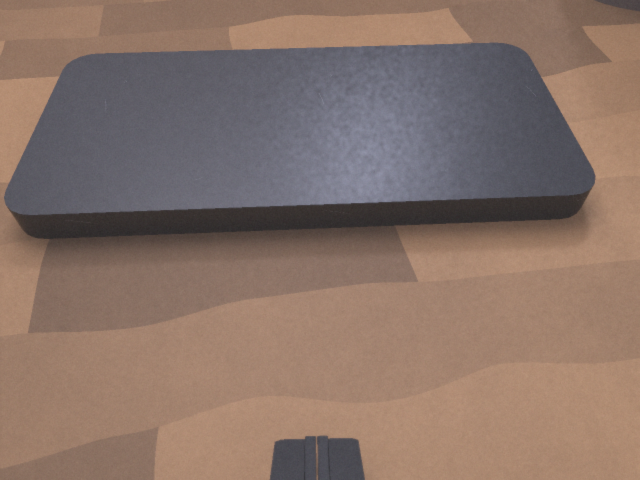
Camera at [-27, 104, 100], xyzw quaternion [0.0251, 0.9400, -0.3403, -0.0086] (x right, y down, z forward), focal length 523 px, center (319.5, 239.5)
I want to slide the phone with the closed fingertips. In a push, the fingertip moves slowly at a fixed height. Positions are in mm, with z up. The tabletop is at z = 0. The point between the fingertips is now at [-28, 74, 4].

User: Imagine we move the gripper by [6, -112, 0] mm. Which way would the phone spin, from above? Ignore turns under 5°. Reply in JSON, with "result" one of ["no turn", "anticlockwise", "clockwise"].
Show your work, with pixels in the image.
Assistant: The push goes from [316, 455] to [280, 88].
In the image, it goes mostly up.
The center of mass is at [302, 127].
The push's line passes left of the center of mass.
Pushing up, left of the center of mass, turns it clockwise.
Answer: {"result": "clockwise"}

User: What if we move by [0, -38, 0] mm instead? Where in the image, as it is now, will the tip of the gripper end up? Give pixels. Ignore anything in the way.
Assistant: [308, 280]

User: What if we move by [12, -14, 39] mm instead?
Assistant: [223, 258]

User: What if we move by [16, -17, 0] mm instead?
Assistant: [233, 368]
